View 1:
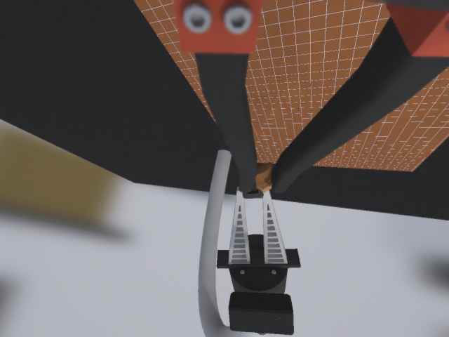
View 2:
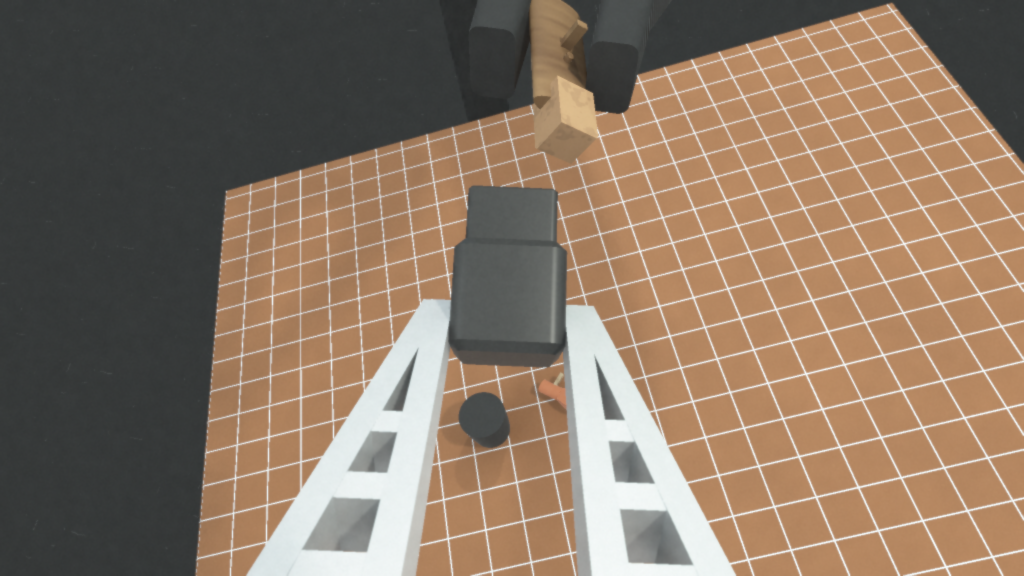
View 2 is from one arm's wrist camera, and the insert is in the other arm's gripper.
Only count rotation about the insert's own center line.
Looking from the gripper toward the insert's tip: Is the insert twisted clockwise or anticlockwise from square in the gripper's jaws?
anticlockwise
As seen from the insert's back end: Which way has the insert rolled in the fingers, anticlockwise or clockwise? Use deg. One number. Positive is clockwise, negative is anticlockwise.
-32
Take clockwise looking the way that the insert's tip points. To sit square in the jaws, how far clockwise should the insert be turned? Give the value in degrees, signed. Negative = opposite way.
32
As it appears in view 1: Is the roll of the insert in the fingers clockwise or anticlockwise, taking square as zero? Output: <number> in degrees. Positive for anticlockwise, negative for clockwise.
32
